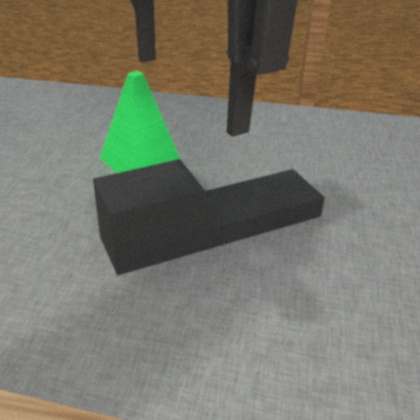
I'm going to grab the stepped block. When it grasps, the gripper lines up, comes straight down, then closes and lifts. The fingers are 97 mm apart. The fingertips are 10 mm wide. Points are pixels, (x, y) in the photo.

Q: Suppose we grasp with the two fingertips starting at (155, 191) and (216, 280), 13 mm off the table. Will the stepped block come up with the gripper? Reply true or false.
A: true
